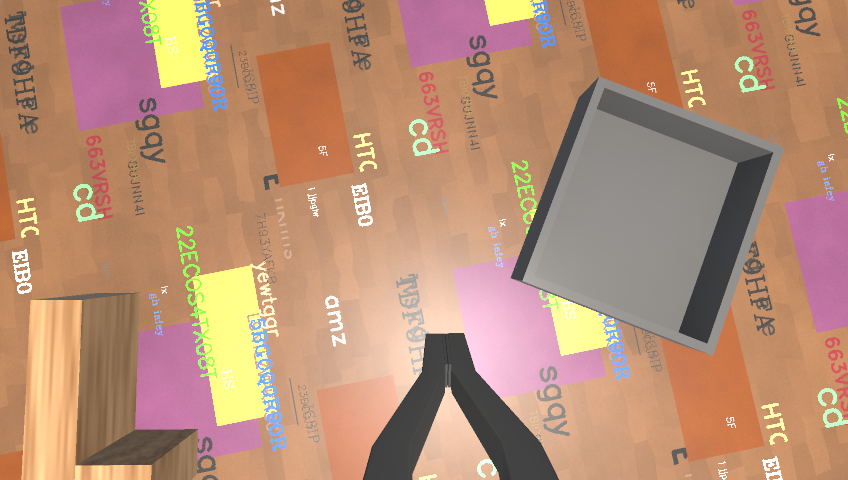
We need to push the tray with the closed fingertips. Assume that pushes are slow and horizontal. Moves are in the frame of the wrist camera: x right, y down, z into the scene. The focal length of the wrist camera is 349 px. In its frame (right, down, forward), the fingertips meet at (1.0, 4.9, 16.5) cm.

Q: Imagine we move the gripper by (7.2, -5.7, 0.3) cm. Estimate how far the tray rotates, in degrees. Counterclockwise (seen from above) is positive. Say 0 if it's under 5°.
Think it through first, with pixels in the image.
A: The push goes from (444, 344) to (594, 224).
In the image, it goes mostly right.
The center of mass is at (635, 217).
The push's line passes above the center of mass.
Pushing right, above the center of mass, turns it clockwise.
Answer: -13

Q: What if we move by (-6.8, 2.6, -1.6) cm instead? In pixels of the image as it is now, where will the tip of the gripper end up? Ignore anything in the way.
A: (287, 417)

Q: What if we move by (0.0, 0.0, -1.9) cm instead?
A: (447, 357)

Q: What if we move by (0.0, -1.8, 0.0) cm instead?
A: (444, 305)

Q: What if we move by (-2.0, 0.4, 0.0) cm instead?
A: (403, 352)
